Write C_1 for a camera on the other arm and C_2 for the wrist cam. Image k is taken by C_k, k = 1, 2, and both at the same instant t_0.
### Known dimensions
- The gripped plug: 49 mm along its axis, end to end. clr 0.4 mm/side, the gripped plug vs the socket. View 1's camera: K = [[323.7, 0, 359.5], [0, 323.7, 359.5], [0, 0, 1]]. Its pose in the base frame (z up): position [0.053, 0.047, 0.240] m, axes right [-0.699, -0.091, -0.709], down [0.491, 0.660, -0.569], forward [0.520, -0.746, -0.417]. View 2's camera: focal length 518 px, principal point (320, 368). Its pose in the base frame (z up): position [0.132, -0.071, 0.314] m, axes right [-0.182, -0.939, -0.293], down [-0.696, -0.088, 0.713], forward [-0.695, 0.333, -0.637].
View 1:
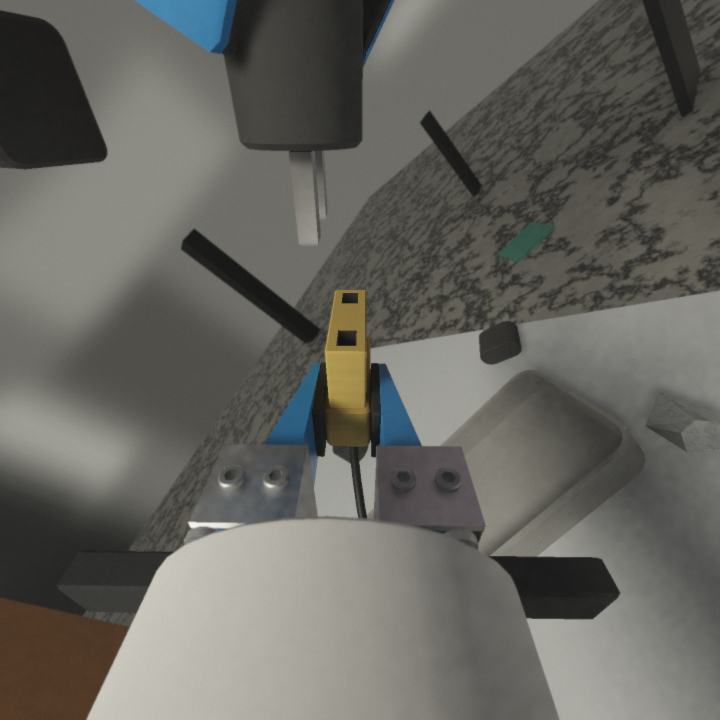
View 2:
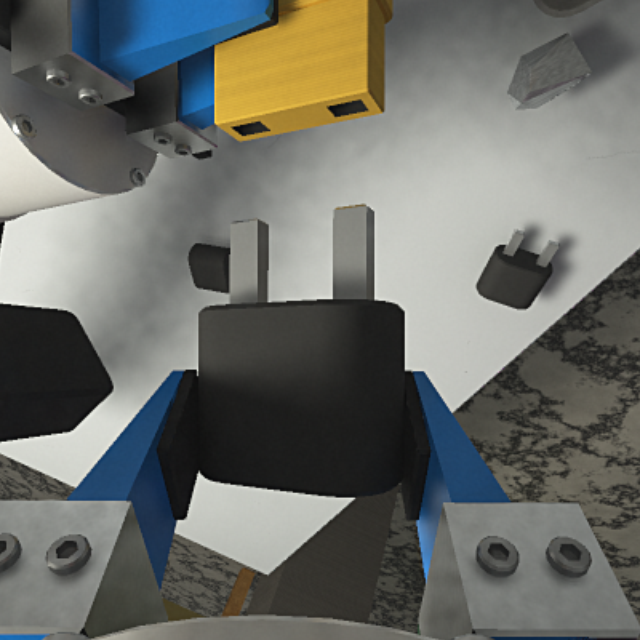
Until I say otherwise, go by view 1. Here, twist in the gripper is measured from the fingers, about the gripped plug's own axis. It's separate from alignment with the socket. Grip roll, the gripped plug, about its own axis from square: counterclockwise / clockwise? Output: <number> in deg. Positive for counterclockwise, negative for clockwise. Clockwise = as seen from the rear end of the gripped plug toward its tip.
25

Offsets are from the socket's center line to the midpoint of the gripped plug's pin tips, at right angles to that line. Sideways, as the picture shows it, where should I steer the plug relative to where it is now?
Further right

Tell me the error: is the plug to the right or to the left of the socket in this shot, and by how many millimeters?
To the left, 7.3 millimeters

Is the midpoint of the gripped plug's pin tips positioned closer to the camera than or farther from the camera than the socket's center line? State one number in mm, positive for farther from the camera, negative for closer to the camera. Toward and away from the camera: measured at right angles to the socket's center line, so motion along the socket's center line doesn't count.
5.2
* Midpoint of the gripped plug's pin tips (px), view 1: (315, 228)
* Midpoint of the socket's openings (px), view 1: (348, 315)
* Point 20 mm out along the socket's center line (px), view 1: (346, 241)
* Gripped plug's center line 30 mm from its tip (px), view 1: (302, 62)
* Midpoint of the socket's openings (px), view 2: (297, 119)
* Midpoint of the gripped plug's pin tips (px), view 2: (299, 215)
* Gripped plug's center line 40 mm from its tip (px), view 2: (298, 429)
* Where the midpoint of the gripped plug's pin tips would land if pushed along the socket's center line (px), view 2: (299, 96)
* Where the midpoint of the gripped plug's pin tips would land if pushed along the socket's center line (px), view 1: (321, 308)

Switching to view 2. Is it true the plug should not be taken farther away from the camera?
No

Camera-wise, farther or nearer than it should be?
Nearer

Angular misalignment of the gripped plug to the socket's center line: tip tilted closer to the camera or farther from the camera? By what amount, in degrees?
0°

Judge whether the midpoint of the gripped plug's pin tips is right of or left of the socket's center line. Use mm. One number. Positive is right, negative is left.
0.4
